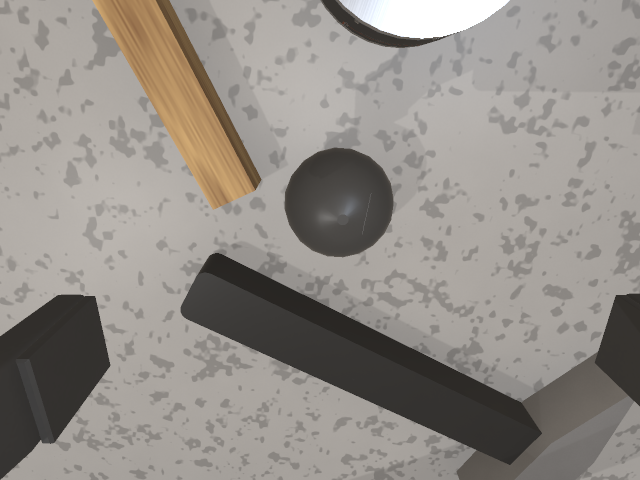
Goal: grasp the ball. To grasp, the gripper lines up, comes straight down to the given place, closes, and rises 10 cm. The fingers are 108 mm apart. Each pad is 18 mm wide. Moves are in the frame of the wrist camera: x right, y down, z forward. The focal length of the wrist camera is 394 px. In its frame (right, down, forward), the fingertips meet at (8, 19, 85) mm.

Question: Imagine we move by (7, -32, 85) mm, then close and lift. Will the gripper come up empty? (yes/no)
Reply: no

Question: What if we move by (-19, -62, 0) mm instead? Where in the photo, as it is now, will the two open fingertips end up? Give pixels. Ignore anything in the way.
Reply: (17, 38) and (518, 44)

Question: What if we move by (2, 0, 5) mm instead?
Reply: (125, 326) and (597, 324)
